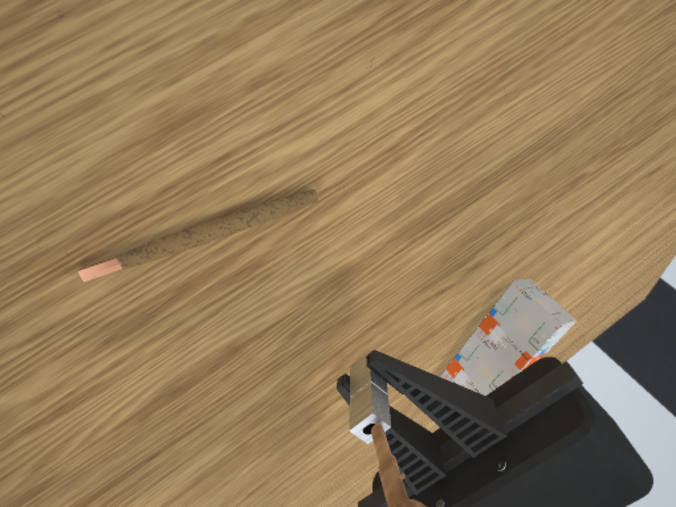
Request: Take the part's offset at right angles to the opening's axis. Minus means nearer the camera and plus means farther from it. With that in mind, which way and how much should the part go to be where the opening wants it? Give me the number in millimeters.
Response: +1.9 mm

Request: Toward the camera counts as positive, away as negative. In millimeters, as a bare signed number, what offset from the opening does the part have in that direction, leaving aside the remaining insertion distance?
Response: 1.9

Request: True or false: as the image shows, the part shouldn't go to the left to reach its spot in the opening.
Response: False

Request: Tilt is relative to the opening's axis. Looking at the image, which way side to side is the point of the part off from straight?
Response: Left

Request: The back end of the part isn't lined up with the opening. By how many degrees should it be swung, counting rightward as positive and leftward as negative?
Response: -10°
